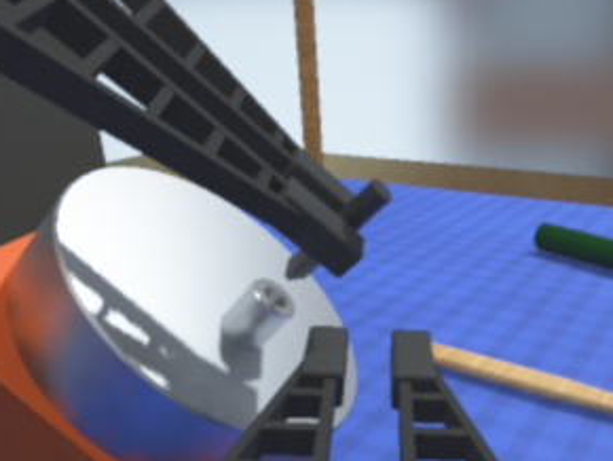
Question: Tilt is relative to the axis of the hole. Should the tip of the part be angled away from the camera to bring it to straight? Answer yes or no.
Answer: no
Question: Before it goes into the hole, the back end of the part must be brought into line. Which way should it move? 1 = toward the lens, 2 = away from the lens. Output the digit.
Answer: 2
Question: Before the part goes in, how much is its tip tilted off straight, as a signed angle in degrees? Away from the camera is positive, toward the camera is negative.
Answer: +3°
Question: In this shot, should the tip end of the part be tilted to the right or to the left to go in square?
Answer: It should be tilted to the right.
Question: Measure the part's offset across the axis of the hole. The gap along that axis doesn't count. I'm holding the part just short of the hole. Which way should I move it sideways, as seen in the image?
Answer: Right.
